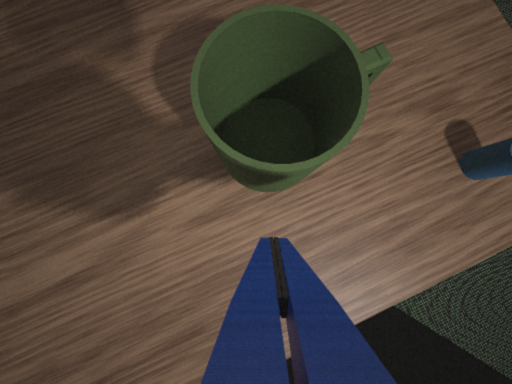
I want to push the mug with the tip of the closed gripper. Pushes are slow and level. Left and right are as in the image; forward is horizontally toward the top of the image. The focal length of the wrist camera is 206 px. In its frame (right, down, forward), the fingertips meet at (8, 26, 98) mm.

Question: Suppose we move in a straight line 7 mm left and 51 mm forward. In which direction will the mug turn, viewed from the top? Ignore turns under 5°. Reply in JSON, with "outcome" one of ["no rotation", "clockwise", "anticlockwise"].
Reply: {"outcome": "clockwise"}

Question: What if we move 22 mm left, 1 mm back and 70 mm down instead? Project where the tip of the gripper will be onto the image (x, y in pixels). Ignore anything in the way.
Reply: (237, 234)

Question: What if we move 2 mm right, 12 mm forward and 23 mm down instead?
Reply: (272, 220)
